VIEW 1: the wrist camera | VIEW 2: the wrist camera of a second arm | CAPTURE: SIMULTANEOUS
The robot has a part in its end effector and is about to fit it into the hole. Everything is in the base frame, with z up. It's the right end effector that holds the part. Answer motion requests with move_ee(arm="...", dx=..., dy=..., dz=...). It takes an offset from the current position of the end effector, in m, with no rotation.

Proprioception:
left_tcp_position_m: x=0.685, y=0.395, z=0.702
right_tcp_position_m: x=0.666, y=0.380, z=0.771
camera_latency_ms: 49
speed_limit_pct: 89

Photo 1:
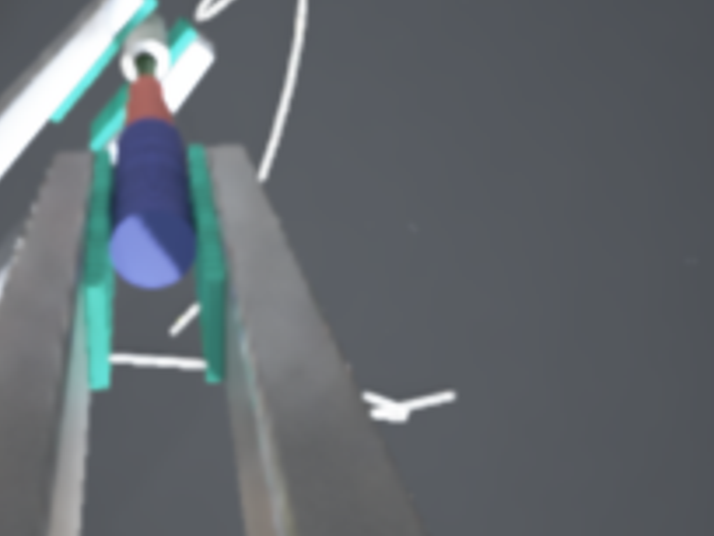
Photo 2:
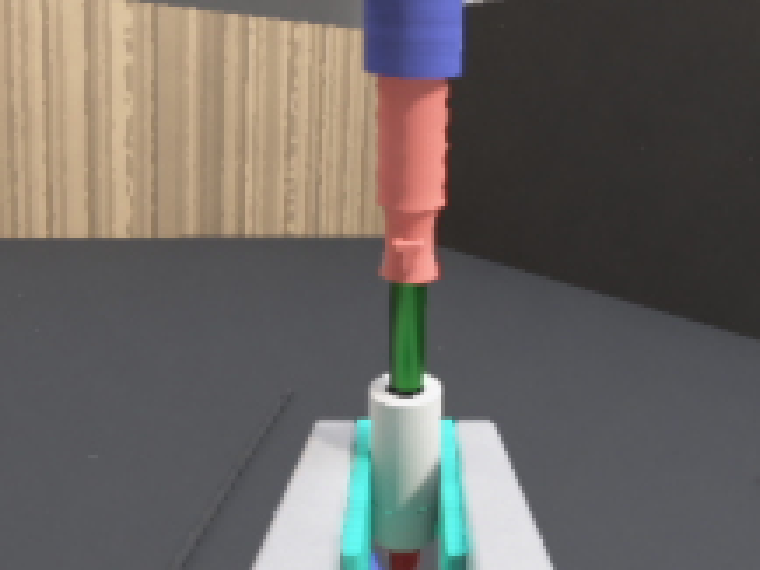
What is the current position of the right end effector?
x=0.666, y=0.380, z=0.771
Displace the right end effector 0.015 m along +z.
move_ee(arm="right", dx=0.000, dy=0.000, dz=0.015)
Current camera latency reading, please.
49 ms
